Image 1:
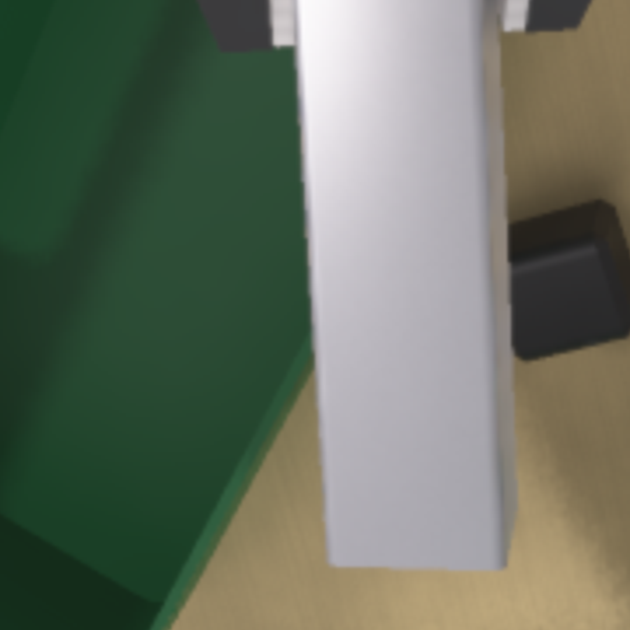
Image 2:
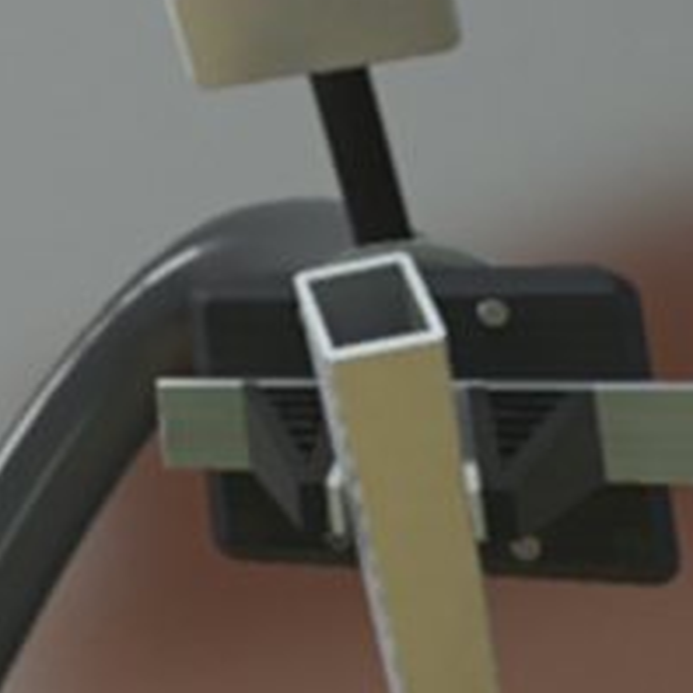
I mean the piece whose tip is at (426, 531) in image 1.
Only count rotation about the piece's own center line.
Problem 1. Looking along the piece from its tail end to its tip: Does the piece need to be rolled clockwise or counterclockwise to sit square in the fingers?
Counterclockwise

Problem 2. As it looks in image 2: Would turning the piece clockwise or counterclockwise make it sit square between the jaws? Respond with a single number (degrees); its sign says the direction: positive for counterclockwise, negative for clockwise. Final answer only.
-14

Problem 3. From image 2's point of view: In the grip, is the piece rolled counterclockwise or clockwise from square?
Counterclockwise
